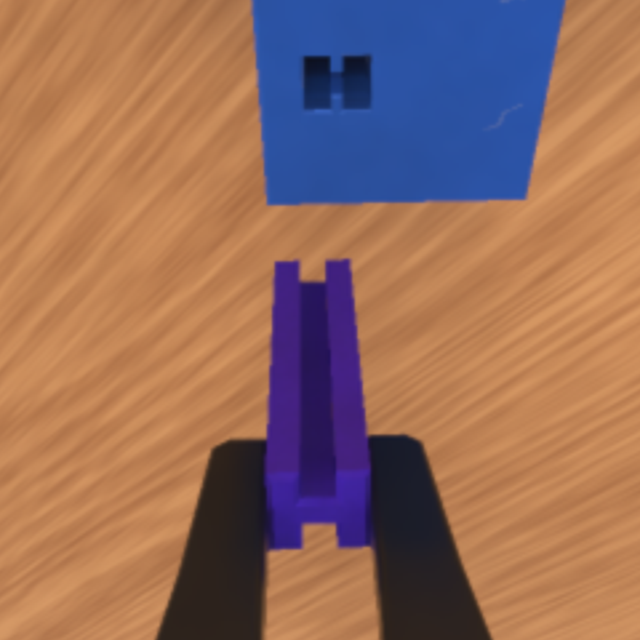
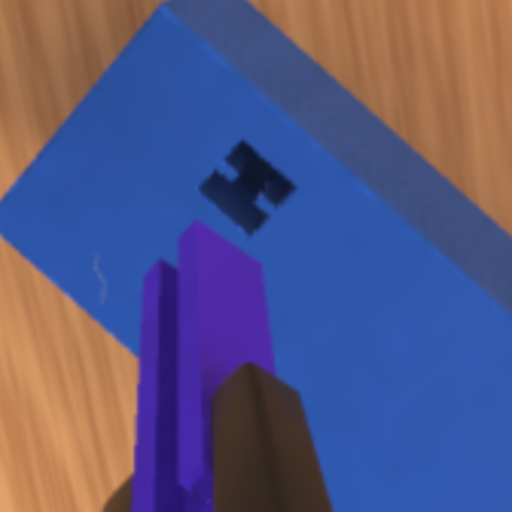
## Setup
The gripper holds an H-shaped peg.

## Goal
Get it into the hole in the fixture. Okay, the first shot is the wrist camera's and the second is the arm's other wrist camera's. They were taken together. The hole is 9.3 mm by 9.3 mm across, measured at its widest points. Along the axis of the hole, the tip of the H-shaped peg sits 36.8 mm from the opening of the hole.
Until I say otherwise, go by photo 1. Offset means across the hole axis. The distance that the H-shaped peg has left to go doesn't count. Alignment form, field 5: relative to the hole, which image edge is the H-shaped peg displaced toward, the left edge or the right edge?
Left edge
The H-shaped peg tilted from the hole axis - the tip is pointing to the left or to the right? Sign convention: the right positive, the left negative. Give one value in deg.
-0.7
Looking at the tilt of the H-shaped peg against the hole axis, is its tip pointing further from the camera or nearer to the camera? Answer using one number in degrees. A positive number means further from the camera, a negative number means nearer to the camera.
18.8
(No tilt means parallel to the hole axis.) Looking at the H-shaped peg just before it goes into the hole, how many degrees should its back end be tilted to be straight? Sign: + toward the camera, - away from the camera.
-18.8°
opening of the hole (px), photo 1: x=337, y=84
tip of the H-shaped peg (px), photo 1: x=313, y=290
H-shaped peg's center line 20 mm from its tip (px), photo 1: x=316, y=404
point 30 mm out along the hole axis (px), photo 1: x=344, y=246
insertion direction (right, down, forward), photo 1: [-0.03, -0.72, 0.70]
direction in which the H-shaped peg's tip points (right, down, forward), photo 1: [-0.03, -0.45, 0.89]
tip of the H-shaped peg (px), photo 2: x=202, y=267
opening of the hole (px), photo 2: x=245, y=189
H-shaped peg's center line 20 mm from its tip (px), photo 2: x=207, y=400
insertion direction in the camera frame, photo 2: [0.22, -0.25, 0.94]
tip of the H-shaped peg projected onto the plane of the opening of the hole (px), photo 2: x=267, y=171
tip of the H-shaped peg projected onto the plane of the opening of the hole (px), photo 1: x=309, y=82
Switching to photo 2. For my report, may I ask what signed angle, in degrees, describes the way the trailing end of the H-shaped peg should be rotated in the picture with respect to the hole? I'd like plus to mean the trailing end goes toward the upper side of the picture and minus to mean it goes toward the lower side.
+12.3°
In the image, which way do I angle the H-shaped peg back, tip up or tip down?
Tip down
